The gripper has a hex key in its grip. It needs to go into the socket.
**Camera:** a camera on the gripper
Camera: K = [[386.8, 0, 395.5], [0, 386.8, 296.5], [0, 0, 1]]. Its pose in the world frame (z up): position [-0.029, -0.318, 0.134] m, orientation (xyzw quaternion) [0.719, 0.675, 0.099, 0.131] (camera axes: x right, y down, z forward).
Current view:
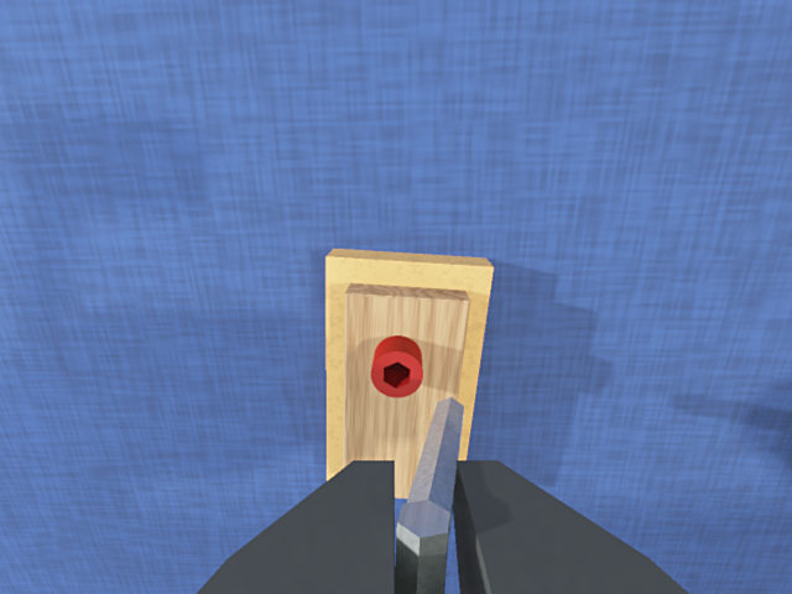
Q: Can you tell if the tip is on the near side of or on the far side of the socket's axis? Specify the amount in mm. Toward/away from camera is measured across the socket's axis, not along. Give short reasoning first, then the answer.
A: Tip at [450, 410], socket at [396, 375]
Gap along the axis ≈ 9.3 mm
Pushed straight in, it lands at [447, 391]
Its miss has a component of 18.5 px to the far side
Scale that way ≈ 3.02 px/mm
Offset = 18.5 / 3.02 = 6.1 mm
=> 6.1 mm to the far side
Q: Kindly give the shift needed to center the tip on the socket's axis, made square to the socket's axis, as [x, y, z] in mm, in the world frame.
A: [-6.1, -14.3, 0.0]
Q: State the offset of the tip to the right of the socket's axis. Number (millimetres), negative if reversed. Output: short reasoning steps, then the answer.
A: Tip at [450, 410], socket at [396, 375]
Gap along the axis ≈ 9.3 mm
Pushed straight in, it lands at [447, 391]
Its miss has a component of 49.3 px right
Scale that way ≈ 3.46 px/mm
Offset = 49.3 / 3.46 = 14.2 mm
=> 14.2
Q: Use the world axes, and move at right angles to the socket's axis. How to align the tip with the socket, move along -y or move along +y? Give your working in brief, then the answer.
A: Move right ≈ -14.3 mm, along [0.00, 1.00, 0.00]
Move to the far side ≈ -6.1 mm, along [1.00, 0.00, 0.00]
y: -14.3 × 1.0 + -6.1 × 0.0 = -14.3 mm
=> -y
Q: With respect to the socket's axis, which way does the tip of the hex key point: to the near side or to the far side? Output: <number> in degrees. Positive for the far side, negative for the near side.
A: 12
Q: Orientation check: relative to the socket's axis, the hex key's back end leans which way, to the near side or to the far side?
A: near side
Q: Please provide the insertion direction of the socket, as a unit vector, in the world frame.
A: [0.00, 0.00, -1.00]
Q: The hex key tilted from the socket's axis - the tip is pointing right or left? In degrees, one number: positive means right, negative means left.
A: 10
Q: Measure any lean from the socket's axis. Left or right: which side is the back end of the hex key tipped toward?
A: Left
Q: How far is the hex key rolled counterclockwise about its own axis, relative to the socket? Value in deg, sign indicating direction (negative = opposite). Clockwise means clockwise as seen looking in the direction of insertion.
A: 2
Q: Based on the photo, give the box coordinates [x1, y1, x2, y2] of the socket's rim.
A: [383, 362, 410, 388]
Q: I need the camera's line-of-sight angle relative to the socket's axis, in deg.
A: 30
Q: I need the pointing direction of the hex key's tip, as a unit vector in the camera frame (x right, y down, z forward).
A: [0.22, -0.12, 0.97]
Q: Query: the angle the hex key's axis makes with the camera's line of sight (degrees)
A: 24
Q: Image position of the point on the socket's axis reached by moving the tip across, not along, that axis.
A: [395, 393]
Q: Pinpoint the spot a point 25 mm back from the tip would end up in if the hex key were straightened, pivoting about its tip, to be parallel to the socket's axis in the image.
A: [462, 483]
